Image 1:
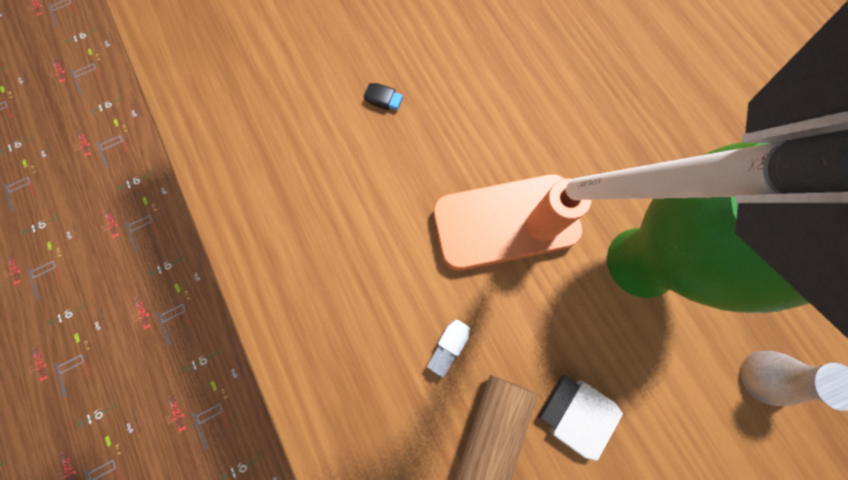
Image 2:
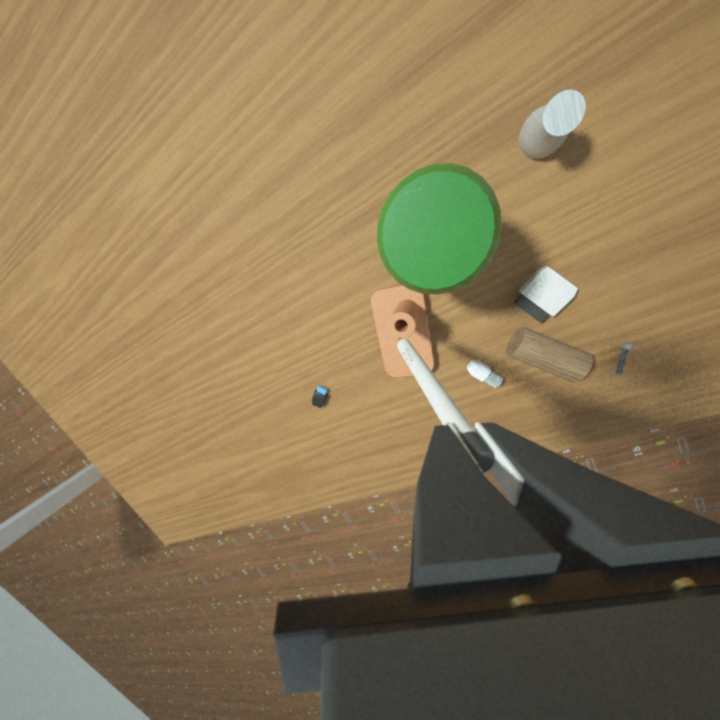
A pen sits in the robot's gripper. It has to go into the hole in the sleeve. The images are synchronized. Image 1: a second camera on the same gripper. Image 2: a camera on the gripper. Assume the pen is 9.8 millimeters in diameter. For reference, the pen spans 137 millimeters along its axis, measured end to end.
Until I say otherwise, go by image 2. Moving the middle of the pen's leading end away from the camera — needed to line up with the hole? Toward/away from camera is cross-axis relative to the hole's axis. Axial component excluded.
No
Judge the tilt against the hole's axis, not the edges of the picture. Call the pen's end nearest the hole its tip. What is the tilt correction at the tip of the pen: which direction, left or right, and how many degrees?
Right, 18°
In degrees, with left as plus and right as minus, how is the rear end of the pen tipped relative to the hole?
-18°
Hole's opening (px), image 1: (570, 198)
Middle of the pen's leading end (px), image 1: (565, 190)
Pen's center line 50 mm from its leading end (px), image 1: (609, 185)
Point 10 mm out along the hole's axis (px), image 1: (577, 191)
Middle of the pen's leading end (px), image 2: (399, 337)
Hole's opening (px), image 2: (401, 325)
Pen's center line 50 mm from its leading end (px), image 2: (416, 364)
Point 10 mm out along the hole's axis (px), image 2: (399, 329)
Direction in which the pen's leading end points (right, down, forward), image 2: [-0.09, -0.39, 0.92]
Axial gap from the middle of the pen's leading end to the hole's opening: 11.0 mm
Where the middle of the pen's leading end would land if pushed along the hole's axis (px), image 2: (400, 333)
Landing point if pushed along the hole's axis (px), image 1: (558, 197)
